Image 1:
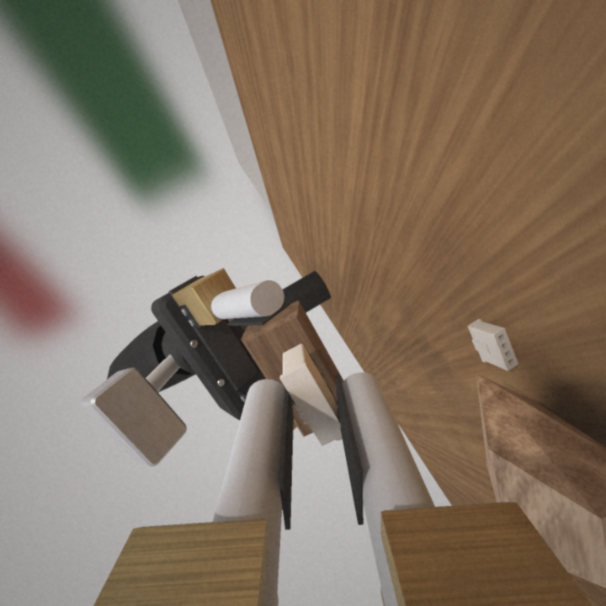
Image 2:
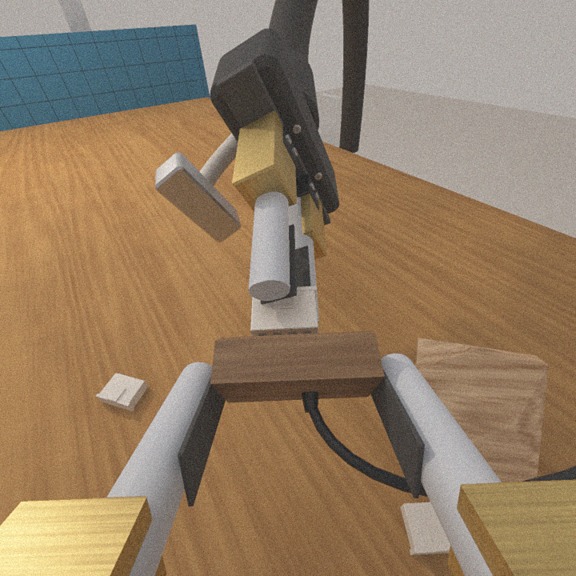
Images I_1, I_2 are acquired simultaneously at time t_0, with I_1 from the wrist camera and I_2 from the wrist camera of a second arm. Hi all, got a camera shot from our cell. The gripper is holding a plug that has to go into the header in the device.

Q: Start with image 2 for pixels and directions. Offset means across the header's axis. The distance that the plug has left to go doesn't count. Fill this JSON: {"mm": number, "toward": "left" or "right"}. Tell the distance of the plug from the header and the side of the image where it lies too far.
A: {"mm": 8.3, "toward": "left"}

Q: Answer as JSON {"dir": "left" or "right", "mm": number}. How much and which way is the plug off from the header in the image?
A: {"dir": "left", "mm": 8.3}

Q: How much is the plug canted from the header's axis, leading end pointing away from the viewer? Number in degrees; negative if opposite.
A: -4

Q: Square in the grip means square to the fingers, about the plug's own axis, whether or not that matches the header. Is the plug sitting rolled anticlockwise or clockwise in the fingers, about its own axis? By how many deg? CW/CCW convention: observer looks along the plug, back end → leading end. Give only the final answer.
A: 24° anticlockwise

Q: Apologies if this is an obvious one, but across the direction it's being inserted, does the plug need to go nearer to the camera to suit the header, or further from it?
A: nearer

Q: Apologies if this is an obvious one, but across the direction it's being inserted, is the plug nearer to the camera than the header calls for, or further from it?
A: further
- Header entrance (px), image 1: (314, 384)
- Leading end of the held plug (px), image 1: (309, 376)
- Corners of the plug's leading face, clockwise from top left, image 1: (282, 353), (302, 342), (334, 398), (315, 408)
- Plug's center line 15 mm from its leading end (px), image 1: (312, 398)
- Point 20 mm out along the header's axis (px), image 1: (317, 414)
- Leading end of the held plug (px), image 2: (284, 334)
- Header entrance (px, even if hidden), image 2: (306, 350)
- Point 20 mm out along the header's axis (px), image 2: (303, 305)
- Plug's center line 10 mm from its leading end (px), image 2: (284, 313)
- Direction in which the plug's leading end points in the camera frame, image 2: [0.03, 0.79, -0.61]
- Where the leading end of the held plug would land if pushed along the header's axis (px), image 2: (285, 353)
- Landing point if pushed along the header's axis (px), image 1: (308, 366)

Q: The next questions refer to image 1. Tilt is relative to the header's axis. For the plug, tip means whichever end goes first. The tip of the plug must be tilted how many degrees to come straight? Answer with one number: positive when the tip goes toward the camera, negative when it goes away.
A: +2°

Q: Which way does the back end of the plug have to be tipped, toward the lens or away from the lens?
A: Away from the lens
